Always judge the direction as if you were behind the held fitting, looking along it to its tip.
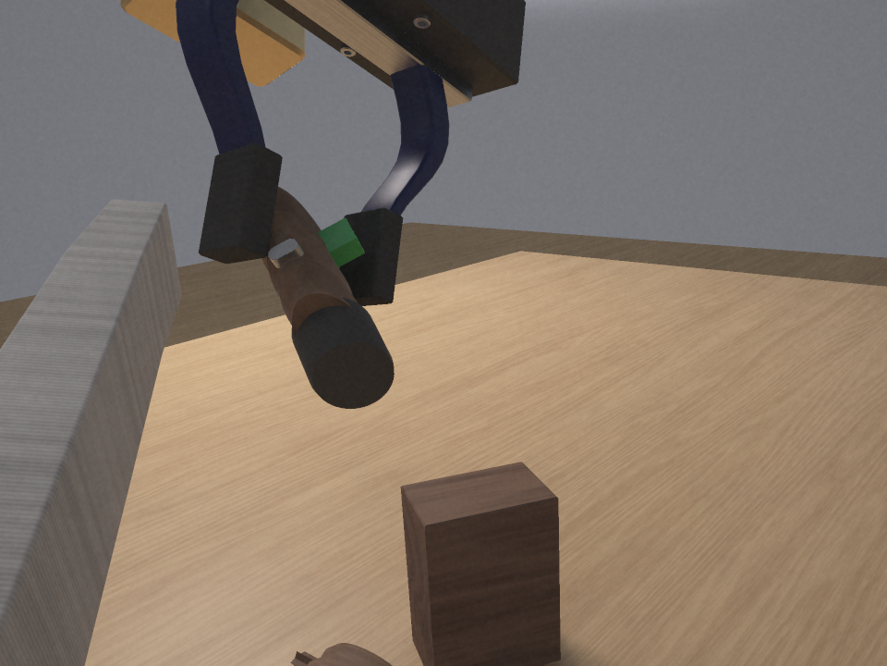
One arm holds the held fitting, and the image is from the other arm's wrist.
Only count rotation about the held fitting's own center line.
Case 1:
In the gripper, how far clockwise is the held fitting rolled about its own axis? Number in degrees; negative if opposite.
-27
